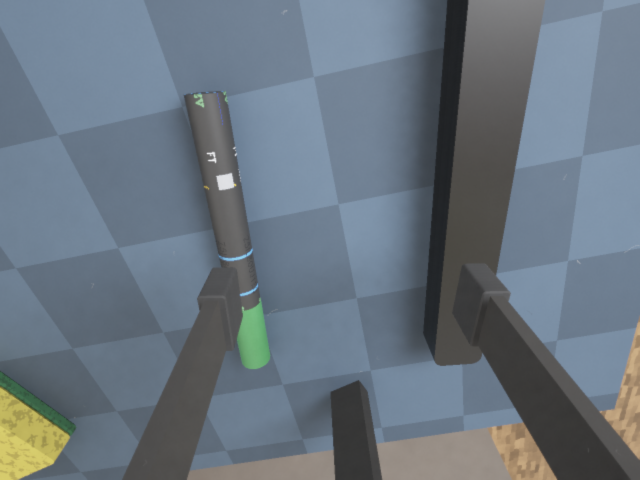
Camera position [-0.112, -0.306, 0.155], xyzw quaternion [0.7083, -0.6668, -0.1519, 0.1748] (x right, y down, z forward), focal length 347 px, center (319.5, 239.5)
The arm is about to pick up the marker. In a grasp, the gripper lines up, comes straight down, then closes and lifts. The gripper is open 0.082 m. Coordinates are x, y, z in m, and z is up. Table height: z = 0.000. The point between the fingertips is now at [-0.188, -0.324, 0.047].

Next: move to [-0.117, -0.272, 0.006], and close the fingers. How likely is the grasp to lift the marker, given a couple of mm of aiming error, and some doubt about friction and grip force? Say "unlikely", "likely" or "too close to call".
likely

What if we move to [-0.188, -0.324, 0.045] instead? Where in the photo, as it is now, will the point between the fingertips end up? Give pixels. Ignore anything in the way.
[348, 289]

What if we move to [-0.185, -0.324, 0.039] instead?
[349, 272]

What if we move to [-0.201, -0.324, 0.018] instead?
[340, 277]

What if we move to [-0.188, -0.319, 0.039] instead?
[336, 279]

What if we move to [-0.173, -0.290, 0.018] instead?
[267, 220]

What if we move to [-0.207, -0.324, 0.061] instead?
[347, 355]
